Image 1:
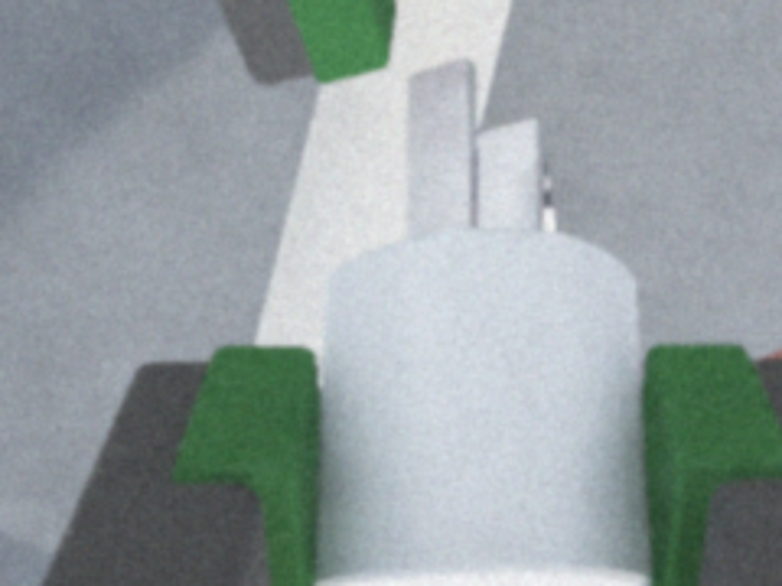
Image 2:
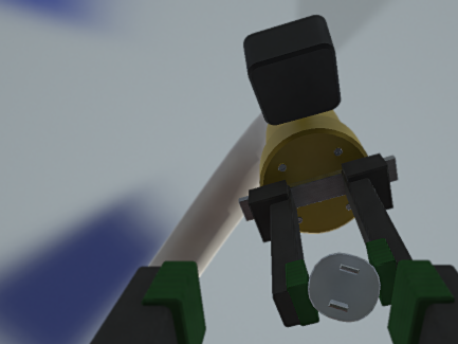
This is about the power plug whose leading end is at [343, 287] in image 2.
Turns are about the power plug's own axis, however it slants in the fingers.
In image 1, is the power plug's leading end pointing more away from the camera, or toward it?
Away
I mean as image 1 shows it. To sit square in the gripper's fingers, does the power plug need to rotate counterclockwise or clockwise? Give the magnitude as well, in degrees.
31 degrees clockwise
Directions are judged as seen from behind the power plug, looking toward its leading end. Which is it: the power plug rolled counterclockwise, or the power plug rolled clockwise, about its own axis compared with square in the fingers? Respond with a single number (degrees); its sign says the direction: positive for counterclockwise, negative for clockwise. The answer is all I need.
31
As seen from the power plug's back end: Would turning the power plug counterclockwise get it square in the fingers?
No
